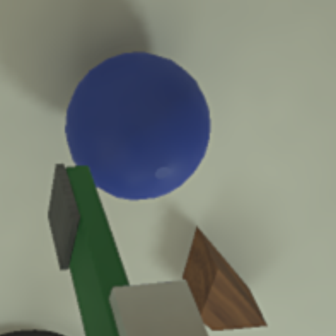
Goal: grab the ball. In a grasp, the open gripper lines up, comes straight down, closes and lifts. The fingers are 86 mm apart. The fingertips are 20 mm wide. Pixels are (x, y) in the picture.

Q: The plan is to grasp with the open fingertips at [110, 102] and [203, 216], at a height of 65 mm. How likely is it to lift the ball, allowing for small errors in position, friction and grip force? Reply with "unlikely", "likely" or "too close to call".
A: unlikely
